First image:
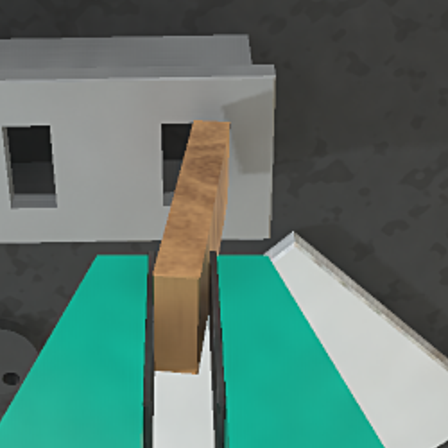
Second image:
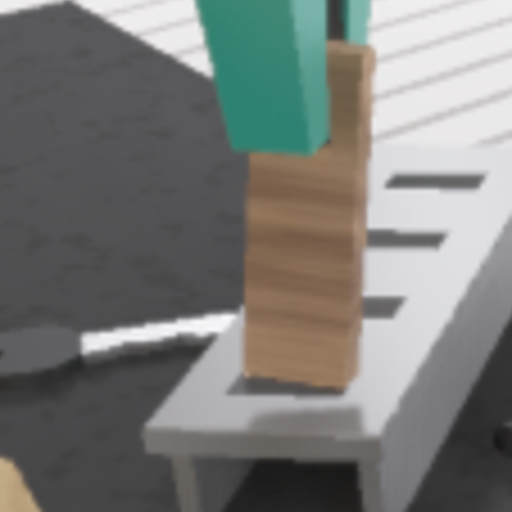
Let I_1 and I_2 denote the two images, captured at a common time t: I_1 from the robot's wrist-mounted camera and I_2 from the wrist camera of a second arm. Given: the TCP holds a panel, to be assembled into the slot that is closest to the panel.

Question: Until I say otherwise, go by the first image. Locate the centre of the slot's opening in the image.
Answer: [185, 165]
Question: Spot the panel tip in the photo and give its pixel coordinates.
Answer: [211, 160]
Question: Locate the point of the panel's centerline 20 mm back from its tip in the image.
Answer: [199, 217]
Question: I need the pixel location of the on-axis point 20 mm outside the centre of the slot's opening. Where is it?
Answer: [187, 234]
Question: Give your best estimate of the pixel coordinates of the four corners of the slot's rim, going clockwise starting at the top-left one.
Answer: [160, 123], [209, 122], [209, 205], [163, 205]
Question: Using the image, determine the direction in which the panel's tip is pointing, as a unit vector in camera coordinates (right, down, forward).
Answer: [0.13, -0.39, 0.91]
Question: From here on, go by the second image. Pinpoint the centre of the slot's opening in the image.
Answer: [291, 383]
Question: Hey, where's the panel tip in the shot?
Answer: [301, 375]
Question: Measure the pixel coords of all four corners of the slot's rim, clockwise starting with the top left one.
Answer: [243, 369], [358, 372], [341, 397], [224, 394]
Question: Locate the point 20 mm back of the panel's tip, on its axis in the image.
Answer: [306, 244]
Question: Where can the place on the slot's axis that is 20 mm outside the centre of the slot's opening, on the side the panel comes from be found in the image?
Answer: [274, 259]
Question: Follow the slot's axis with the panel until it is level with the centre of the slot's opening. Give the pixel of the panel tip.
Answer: [304, 397]
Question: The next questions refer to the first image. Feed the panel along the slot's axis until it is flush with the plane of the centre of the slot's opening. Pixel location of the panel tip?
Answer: [210, 149]
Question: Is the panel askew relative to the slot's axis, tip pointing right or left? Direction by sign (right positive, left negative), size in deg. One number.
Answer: 7
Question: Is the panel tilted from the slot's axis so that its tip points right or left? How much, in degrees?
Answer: Right, 7°
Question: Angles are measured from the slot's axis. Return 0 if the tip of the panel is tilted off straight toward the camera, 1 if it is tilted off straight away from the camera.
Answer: 1
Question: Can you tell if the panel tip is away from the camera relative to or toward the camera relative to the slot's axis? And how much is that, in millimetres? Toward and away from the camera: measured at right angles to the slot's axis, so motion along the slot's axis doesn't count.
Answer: Toward, 3.1 mm
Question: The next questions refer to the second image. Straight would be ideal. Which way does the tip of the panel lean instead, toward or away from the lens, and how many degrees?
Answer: Toward the lens, 4°
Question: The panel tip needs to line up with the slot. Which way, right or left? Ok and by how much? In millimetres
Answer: Left, 1.4 mm
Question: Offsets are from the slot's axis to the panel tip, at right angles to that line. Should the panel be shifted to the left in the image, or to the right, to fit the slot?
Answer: It should be shifted to the left.
